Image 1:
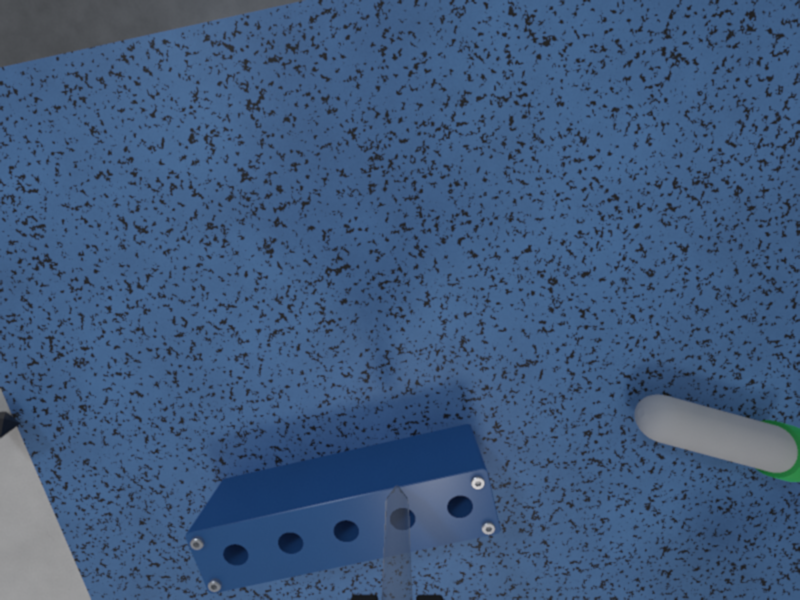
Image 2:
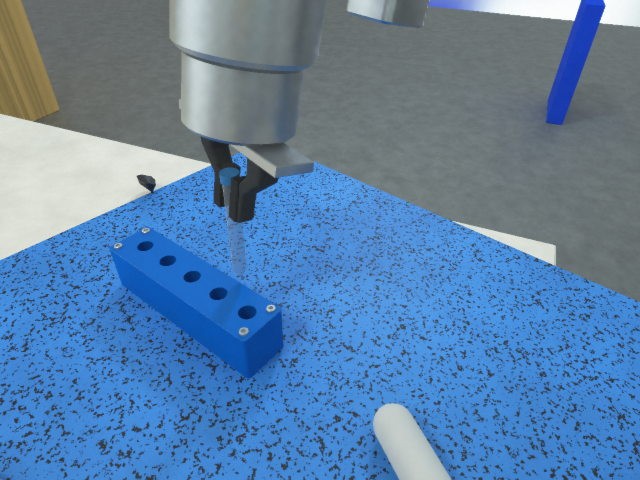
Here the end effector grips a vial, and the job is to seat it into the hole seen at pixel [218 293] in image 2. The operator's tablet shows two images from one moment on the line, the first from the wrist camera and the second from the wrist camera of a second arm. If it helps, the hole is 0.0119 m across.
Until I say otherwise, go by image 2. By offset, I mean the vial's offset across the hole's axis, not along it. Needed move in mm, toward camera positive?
9.9 mm

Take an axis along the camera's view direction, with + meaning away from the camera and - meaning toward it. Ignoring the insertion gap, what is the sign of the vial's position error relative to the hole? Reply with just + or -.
+

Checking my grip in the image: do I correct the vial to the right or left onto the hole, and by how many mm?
Left, 16.2 mm

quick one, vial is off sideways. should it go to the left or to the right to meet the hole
to the left
